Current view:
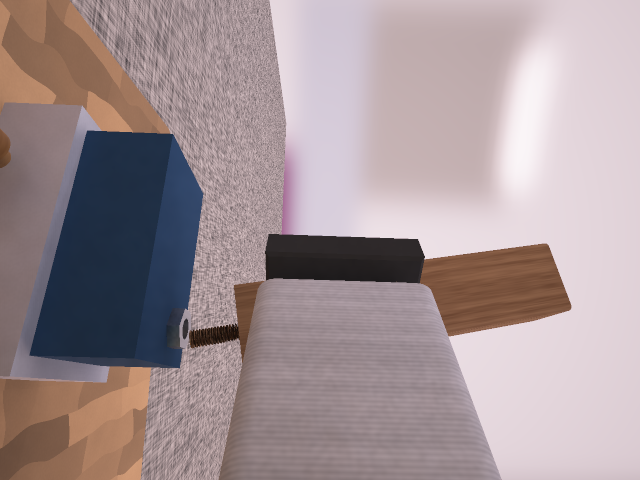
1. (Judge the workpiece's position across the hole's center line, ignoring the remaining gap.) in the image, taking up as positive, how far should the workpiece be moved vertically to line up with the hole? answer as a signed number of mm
+3 mm
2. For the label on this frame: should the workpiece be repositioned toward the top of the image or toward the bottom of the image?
Top
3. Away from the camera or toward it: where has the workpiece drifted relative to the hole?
Toward it
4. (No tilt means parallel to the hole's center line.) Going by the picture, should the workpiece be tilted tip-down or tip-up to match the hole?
tip-up
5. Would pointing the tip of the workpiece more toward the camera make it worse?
Yes
